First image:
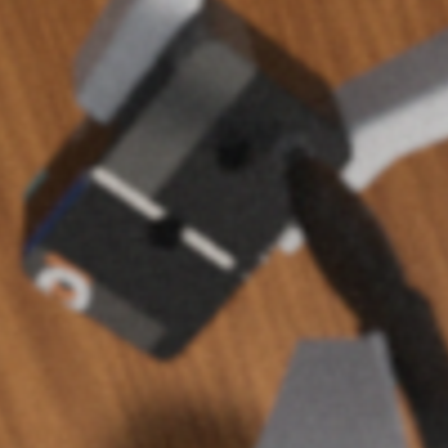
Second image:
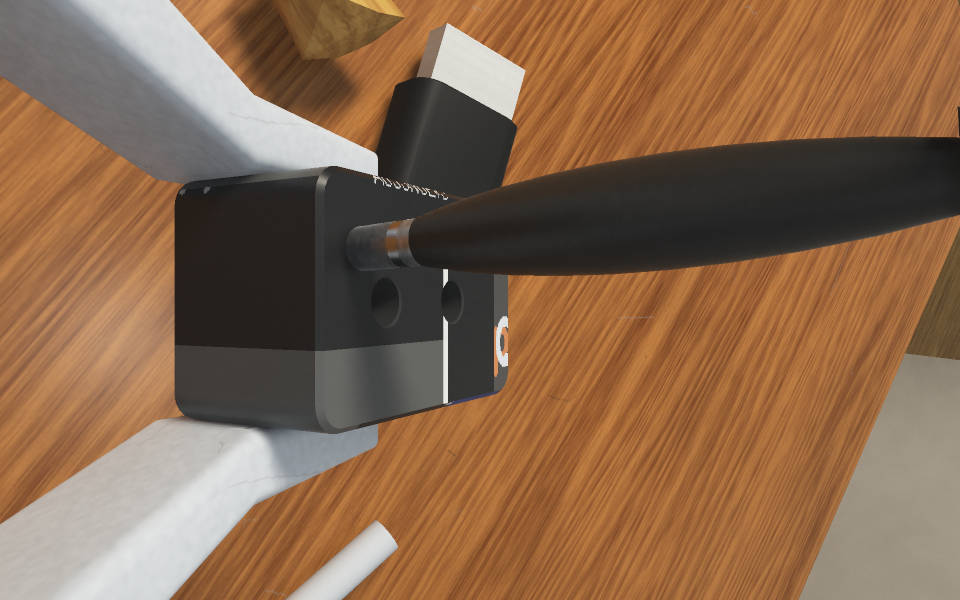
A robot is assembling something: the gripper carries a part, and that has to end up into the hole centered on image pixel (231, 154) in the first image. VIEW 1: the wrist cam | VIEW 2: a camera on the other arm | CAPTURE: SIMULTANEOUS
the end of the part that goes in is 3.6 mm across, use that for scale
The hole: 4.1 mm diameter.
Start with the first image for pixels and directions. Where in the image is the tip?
[290, 149]
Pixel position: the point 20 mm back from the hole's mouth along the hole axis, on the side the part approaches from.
[251, 241]
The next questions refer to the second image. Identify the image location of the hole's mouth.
[387, 301]
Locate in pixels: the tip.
[360, 249]
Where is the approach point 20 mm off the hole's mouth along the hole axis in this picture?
[614, 302]
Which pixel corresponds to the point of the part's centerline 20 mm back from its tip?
[588, 221]
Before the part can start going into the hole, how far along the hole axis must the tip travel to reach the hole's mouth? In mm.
0.3 mm
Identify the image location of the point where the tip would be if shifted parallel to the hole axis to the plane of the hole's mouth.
[357, 249]
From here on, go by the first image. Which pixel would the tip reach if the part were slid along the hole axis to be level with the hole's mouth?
[289, 147]
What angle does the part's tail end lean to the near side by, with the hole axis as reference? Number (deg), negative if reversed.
1.0
